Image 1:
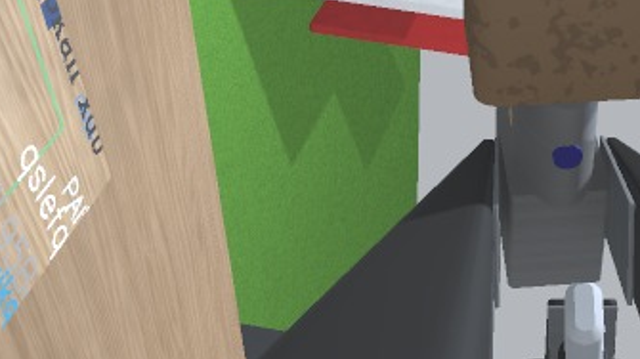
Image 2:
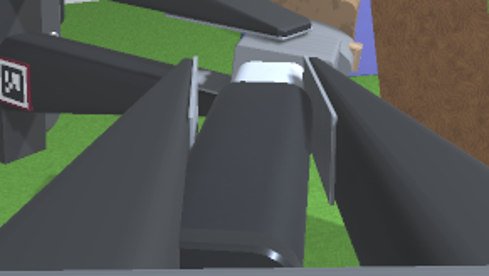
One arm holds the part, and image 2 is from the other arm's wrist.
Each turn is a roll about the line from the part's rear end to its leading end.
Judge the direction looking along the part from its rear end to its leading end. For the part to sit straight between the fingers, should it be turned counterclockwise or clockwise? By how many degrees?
6 degrees clockwise
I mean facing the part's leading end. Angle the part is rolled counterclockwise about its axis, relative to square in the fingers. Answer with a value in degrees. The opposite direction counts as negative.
-6
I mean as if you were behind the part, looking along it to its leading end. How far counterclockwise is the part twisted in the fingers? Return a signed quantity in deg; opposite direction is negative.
6
